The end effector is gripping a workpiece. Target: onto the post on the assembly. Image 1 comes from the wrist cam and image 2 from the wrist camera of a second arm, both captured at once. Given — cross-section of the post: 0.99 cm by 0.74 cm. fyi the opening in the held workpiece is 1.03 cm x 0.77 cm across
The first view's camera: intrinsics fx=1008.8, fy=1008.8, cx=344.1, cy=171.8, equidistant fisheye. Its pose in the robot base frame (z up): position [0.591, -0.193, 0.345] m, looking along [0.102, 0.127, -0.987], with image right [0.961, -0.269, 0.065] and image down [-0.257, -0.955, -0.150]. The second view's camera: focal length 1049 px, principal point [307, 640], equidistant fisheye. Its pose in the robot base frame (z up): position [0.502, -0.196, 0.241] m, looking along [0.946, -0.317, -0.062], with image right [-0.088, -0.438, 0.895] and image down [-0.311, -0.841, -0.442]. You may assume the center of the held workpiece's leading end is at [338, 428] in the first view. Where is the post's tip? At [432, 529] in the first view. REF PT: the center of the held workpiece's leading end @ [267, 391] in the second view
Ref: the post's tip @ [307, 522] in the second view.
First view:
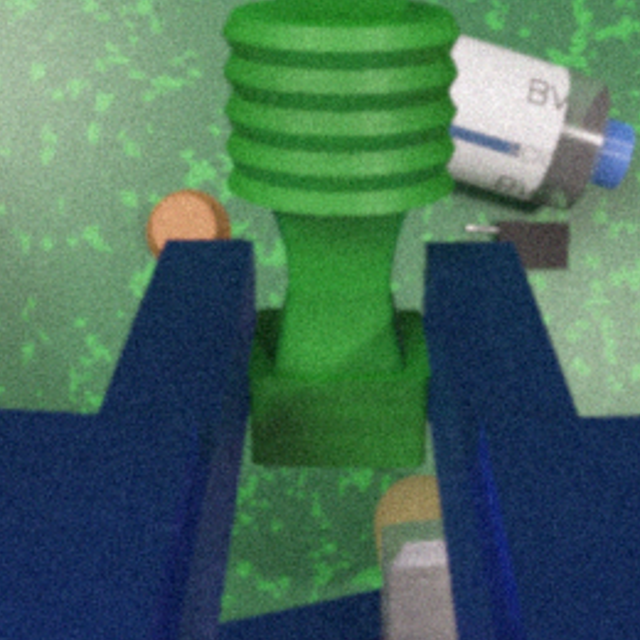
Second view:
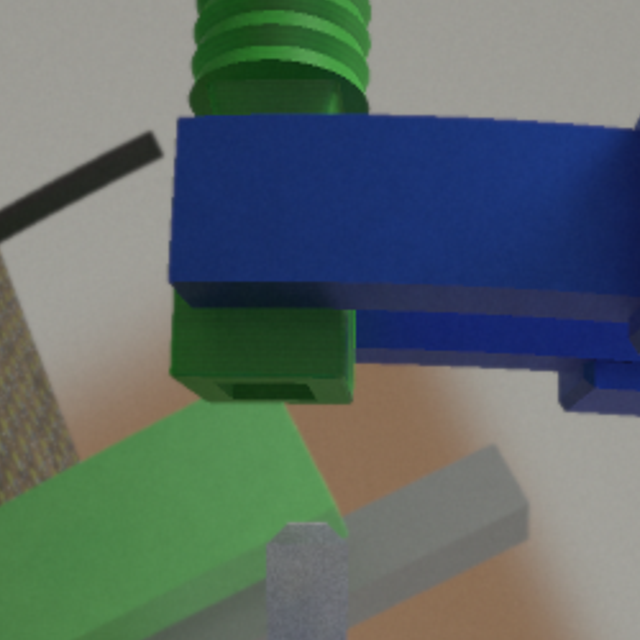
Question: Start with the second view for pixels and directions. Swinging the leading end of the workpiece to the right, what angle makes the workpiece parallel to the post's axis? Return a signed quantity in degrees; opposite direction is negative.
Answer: 2
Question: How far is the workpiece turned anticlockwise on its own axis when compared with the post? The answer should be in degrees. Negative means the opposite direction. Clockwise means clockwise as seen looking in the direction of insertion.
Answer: -5
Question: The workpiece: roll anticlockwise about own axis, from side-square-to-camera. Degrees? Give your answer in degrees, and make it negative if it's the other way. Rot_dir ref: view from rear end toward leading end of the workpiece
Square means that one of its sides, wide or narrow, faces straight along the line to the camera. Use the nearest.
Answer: -8
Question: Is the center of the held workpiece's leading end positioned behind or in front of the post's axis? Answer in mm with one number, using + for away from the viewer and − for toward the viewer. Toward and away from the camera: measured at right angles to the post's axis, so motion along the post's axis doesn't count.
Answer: -9
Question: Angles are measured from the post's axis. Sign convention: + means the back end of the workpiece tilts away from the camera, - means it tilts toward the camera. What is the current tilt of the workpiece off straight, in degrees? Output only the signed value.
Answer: +2
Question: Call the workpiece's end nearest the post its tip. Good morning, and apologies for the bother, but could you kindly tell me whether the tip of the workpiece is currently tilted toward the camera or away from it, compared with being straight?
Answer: Toward
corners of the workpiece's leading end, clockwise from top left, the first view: [261, 390], [416, 391], [425, 469], [250, 468]
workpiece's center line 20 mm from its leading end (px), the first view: [339, 249]
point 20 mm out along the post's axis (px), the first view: [434, 366]
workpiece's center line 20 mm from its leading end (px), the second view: [276, 174]
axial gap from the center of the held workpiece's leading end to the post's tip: 12 mm
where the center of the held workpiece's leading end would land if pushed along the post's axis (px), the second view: [267, 524]
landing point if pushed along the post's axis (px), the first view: [341, 518]
